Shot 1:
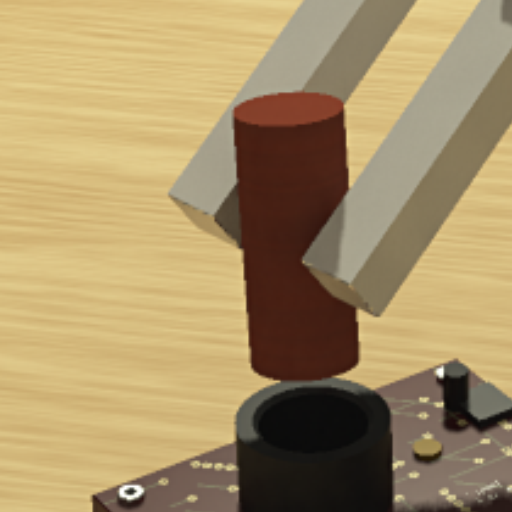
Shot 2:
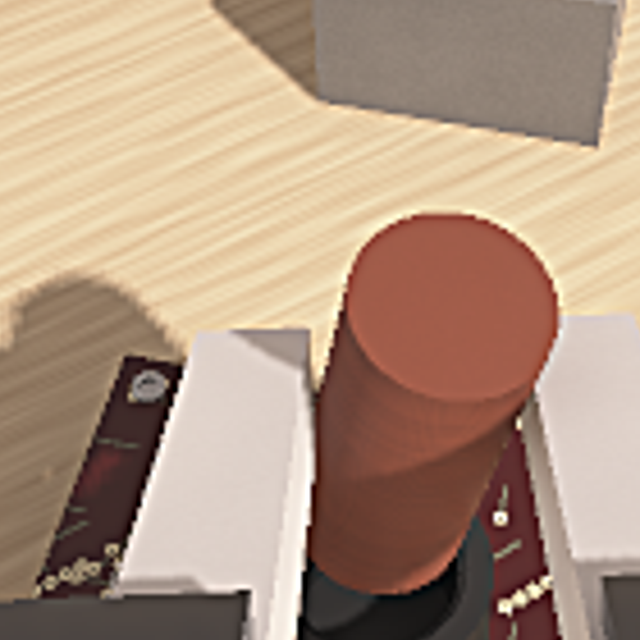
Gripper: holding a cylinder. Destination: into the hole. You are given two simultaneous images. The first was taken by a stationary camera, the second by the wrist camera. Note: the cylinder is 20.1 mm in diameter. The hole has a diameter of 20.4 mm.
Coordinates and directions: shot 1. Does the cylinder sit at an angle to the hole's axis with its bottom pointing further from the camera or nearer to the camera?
Nearer
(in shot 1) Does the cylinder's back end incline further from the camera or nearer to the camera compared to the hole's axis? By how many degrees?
Further, 11°
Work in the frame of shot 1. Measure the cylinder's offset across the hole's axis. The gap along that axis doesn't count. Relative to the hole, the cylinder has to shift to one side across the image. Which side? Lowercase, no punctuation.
right
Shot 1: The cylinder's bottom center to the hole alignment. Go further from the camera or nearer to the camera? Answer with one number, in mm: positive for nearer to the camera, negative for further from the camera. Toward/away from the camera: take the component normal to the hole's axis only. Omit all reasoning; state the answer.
0.2
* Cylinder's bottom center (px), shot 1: (305, 361)
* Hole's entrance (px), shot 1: (312, 419)
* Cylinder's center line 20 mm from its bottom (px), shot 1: (298, 258)
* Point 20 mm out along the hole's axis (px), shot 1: (308, 326)
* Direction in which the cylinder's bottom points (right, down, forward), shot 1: [0.06, 0.95, 0.29]
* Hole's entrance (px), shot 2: (374, 567)
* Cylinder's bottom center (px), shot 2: (379, 511)
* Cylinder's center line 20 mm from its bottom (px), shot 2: (405, 436)
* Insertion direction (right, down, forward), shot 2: [0.00, 0.63, 0.77]
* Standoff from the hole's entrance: 12.5 mm
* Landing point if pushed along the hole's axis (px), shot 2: (380, 563)
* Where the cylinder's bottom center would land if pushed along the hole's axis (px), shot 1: (308, 418)
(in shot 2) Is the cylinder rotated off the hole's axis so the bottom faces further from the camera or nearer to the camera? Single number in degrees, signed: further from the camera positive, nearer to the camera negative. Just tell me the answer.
7
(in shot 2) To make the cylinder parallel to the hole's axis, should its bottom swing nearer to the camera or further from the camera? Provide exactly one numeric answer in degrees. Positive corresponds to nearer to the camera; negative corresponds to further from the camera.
7
